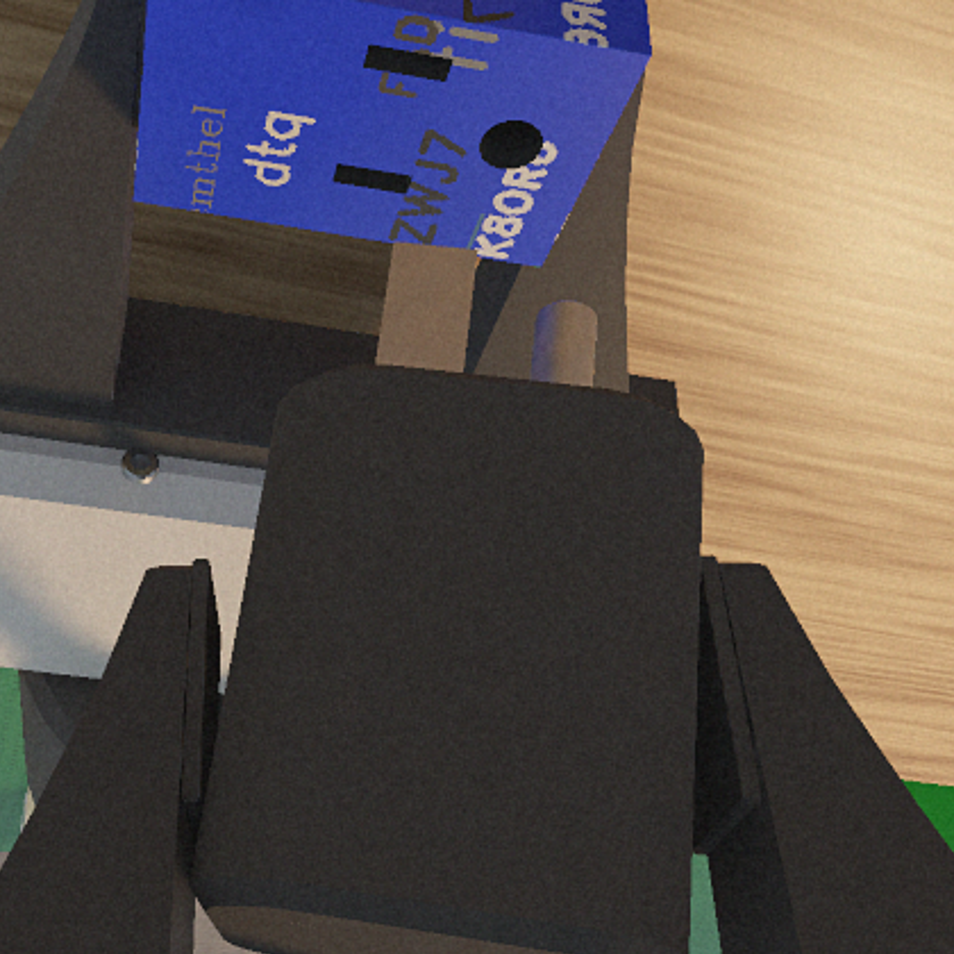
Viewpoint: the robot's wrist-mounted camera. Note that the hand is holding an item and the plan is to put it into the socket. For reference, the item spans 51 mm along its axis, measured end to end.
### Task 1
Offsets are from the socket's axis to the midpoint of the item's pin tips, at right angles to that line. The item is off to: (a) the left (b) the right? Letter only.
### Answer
b
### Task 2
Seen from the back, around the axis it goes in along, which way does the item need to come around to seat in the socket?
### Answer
Clockwise
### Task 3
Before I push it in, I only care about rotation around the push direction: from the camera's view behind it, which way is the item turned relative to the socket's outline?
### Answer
Counterclockwise
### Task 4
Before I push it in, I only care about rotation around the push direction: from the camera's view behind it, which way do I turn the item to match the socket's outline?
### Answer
Clockwise
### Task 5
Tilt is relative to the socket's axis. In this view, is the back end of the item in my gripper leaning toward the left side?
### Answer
Yes
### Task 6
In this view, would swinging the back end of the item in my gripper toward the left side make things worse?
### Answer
Yes
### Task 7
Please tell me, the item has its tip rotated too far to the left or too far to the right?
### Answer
Too far to the right.
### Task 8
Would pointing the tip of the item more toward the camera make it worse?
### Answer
Yes
